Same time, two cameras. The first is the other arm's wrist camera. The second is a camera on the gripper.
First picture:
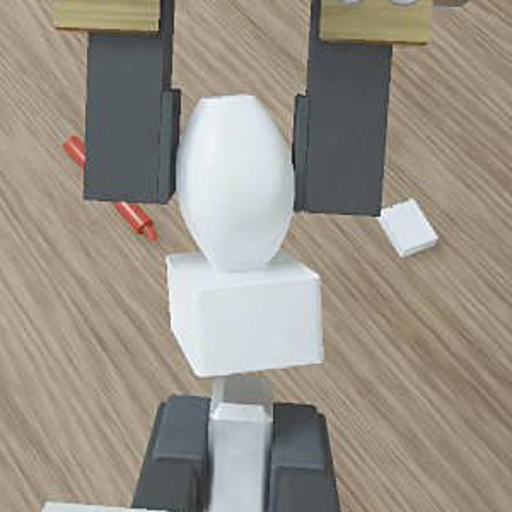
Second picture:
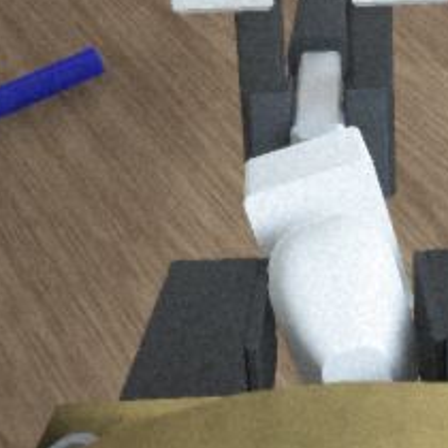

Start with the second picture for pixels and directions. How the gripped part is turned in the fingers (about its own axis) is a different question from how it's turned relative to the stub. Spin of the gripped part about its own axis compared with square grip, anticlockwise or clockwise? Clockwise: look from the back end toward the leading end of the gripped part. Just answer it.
Anticlockwise
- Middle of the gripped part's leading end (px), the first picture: (242, 344)
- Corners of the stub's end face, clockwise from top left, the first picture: (224, 372), (262, 375), (263, 406), (220, 403)
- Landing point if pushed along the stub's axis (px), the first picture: (240, 378)
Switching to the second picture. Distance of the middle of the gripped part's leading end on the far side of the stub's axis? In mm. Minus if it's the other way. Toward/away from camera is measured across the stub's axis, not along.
+4.7
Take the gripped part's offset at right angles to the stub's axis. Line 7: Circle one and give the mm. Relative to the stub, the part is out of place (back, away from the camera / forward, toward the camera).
Back, away from the camera, 4.7 mm
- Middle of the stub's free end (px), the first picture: (242, 388)
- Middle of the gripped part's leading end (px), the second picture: (323, 212)
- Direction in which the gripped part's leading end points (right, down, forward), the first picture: [0.06, 0.99, 0.12]
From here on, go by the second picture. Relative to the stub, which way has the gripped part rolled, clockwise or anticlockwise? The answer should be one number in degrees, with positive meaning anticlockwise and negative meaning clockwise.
+14
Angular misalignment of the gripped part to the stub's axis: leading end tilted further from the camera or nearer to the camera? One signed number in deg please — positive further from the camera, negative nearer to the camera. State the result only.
+1
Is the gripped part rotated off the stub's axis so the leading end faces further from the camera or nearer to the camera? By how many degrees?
Further, 1°
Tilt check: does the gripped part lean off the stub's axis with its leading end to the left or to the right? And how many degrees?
Left, 6°
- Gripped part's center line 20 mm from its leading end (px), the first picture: (235, 231)
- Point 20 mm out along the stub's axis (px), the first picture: (248, 273)
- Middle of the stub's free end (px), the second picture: (319, 173)
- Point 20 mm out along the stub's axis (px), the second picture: (318, 228)
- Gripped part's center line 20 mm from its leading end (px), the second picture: (336, 276)
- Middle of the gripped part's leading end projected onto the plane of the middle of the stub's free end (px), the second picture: (323, 195)
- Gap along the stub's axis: 6.3 mm
